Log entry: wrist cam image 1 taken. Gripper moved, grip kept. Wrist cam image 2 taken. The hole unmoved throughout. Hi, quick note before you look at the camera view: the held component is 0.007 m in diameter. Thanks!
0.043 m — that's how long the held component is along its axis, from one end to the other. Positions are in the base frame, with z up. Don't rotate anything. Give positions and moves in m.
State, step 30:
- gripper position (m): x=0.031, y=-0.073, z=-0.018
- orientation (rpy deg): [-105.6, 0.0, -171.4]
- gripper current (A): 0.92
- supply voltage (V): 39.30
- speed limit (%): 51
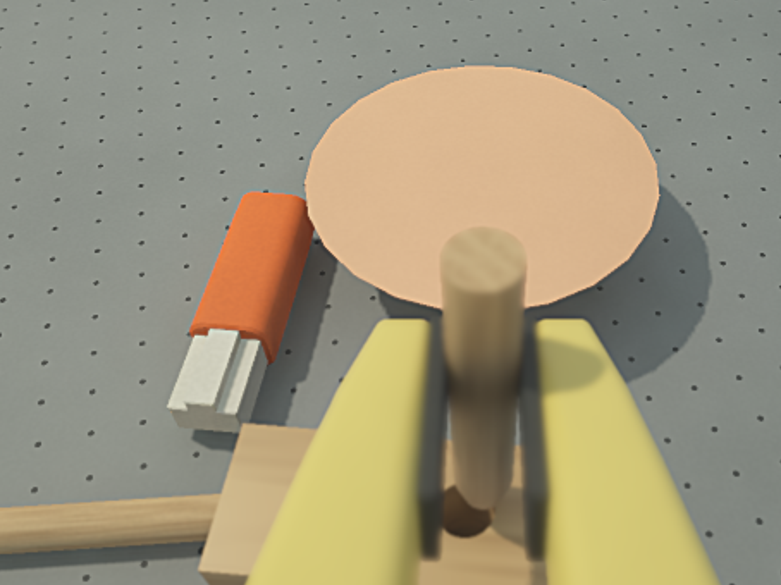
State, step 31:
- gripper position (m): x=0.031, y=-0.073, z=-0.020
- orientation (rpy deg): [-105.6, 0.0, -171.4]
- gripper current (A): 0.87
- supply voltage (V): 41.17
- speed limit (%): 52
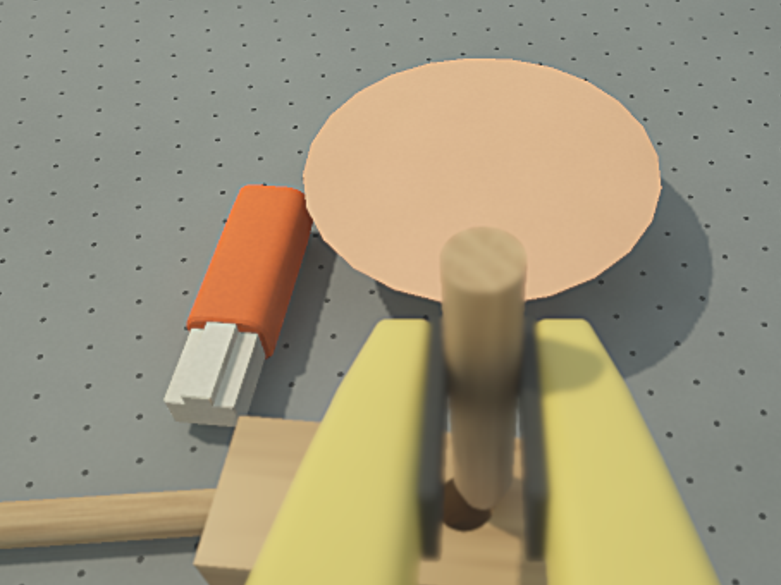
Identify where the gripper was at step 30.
x=0.031, y=-0.073, z=-0.018
